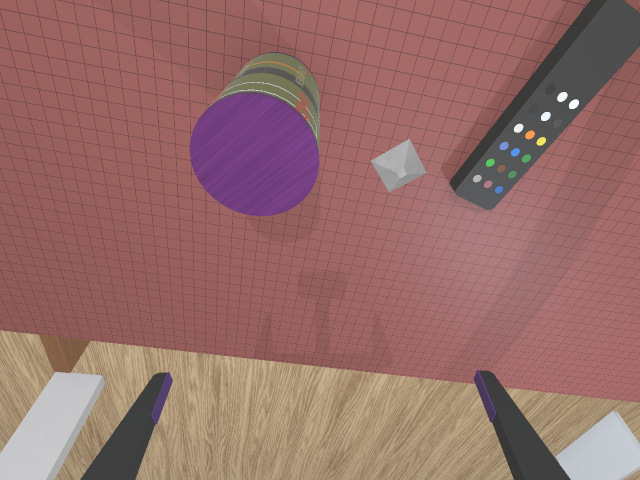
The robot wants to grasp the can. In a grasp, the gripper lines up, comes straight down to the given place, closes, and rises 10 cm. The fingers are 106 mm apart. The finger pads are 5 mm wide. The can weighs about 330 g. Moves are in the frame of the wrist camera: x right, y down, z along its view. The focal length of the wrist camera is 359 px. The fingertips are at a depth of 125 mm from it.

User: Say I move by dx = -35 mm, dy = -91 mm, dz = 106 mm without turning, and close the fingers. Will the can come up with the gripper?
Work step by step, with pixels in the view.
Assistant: Open fingertips: (185, 172) and (349, 171)
Their height above the table: 82 mm
Way in: clear.
The fingers overlap it by 40 mm from their tips.
They meet a corner or a slope.
That's too steep for friction to hold.
Answer: No.
